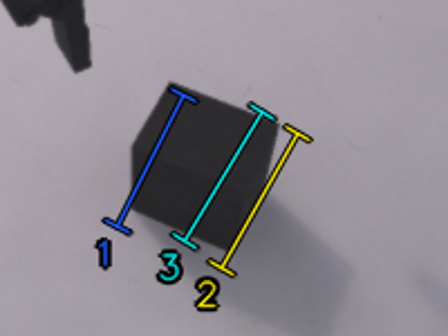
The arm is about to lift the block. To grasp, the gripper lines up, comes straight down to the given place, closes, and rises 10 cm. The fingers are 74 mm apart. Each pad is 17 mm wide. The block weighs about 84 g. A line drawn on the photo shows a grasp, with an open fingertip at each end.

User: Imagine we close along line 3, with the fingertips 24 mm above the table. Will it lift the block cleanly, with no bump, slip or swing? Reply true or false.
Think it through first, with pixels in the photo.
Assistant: Open fingertips: (184, 241) and (262, 112)
Way in: clear.
The fingers overlap it by 27 mm from their tips.
Width at the pads: 37 mm
Once gripped, the pads press on it head-on.
Weight: about 84 g
Center of mass: (201, 168), 9 mm horizontally from the middle of where it's gripped
The pads can hold that.
Answer: true
